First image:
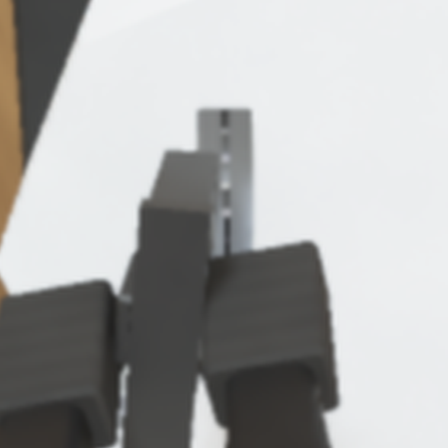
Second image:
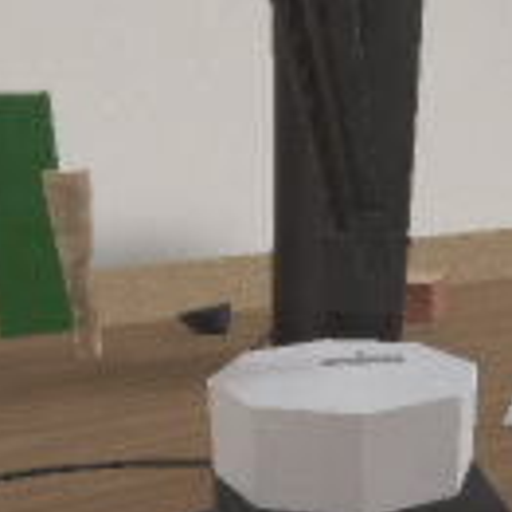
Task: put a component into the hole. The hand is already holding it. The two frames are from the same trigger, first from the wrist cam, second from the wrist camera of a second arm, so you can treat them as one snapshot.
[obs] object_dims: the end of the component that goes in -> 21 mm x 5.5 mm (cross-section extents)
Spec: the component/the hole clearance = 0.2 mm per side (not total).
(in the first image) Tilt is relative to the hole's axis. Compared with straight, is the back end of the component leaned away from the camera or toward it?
Toward the camera
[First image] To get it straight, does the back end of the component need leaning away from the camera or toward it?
Away from the camera
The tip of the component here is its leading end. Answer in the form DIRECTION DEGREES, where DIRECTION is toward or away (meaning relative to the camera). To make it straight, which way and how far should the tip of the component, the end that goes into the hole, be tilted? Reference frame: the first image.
toward 4
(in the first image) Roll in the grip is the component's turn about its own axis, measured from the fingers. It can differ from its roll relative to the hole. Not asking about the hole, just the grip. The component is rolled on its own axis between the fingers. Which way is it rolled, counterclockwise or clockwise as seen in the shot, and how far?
Clockwise, 17°
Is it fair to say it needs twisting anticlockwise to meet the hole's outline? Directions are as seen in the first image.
Yes
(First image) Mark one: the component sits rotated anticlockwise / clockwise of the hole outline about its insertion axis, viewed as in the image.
clockwise
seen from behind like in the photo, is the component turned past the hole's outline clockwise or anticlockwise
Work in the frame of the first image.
clockwise
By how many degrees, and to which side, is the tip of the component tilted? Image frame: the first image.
3° to the right
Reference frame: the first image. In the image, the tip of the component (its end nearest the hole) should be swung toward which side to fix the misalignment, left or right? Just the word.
left
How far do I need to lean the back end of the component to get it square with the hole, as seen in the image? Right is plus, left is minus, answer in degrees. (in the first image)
3°
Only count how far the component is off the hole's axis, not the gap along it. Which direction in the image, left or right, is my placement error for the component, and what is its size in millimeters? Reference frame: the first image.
Left, 4 mm
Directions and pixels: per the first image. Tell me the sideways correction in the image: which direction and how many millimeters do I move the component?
Right, 4 mm
